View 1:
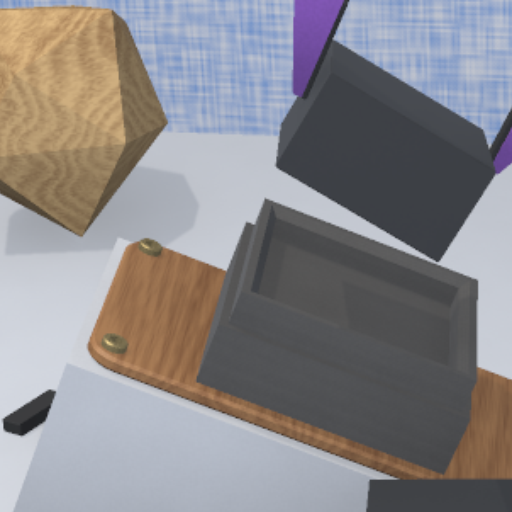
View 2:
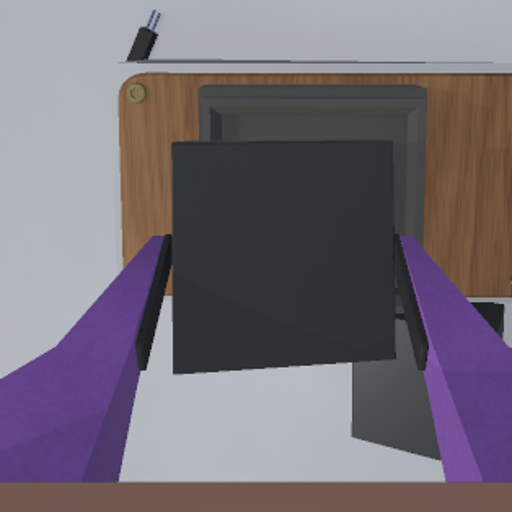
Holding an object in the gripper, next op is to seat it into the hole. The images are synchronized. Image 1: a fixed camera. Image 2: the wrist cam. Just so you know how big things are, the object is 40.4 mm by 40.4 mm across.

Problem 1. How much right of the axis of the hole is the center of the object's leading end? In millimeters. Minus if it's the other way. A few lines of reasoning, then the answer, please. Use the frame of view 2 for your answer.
Leading end at (269, 233), hole at (313, 208)
Gap along the axis ≈ 20.0 mm
Pushed straight in, it lands at (271, 209)
Its miss has a component of 41.5 px left
Scale that way ≈ 4.05 px/mm
Offset = 41.5 / 4.05 = 10.2 mm
=> -10.2
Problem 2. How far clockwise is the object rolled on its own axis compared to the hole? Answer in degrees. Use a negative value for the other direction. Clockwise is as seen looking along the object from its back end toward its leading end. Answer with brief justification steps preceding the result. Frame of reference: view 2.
Across its leading end, its midline runs from (173, 237) to (359, 230)
Matched to the hole, that would run from (173, 237) to (359, 230)
So it's rolled about 0°
=> 0
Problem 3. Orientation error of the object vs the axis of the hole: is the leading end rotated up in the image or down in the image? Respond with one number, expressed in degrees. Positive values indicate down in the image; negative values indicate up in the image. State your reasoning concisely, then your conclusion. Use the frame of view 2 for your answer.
Leading end at (269, 233)
20 mm back along its center line: (284, 251)
If it were straight, that would be at (265, 266)
The difference has a component of 14.5 px up in the image
At about 5.25 px/mm, that's 14.5 / 5.25 = 2.8 mm
Its back end leans asin(2.8 / 20) = 8° that way, so its leading end points down in the image
=> 8
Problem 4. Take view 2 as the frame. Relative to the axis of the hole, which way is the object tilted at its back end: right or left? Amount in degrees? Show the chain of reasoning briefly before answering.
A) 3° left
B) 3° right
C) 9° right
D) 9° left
Leading end at (269, 233)
20 mm back along its center line: (284, 251)
If it were straight, that would be at (265, 266)
The difference has a component of 18.2 px right
At about 5.45 px/mm, that's 18.2 / 5.45 = 3.3 mm
Its back end leans asin(3.3 / 20) = 9° that way, so its leading end points left
=> C
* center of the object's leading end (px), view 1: (356, 192)
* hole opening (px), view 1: (366, 285)
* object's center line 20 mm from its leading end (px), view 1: (404, 114)
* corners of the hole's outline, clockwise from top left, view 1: (279, 210), (462, 280), (460, 366), (260, 290)
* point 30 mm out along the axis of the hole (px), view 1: (416, 168)
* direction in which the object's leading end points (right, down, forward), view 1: [-0.50, 0.80, 0.33]
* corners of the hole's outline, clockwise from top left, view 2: (218, 114), (409, 115), (404, 298), (220, 297)
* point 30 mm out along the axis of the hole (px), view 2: (319, 247)
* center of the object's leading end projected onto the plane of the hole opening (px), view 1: (323, 269)
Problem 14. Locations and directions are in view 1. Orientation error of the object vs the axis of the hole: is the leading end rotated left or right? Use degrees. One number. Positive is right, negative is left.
-9
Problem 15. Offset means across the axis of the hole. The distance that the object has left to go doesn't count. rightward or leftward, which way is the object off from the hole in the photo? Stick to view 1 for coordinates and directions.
leftward
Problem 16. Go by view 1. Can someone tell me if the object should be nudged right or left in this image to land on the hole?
It should be nudged right.
